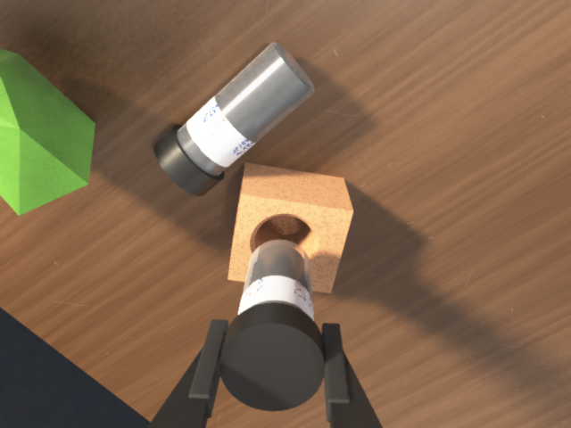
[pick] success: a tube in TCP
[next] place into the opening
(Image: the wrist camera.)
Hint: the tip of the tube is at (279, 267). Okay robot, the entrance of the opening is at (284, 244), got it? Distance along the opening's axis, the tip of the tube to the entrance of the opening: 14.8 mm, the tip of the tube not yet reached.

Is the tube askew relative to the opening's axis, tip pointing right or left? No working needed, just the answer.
Right

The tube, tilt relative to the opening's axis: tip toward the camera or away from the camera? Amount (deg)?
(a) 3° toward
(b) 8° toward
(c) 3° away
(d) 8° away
d

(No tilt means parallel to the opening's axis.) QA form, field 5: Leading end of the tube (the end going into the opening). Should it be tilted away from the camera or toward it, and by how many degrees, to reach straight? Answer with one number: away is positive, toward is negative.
-8°

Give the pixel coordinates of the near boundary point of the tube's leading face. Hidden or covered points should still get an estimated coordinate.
(279, 241)

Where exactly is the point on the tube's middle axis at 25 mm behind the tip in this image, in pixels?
(277, 297)

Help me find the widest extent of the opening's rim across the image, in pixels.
60

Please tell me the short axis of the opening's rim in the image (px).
51

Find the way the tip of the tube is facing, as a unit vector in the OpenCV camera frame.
[0.02, -0.35, 0.94]

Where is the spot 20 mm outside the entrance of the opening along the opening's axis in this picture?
(285, 270)

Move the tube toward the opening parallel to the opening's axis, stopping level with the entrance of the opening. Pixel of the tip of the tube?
(279, 247)
